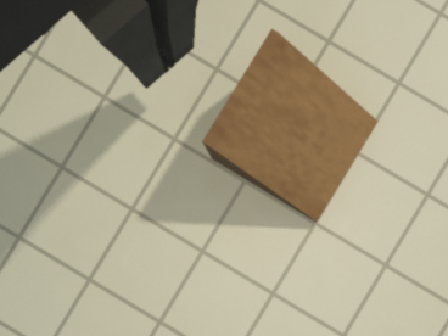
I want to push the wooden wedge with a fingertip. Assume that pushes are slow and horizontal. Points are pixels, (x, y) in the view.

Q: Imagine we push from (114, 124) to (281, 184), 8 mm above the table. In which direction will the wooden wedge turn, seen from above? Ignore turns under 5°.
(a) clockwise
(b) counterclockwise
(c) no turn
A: b
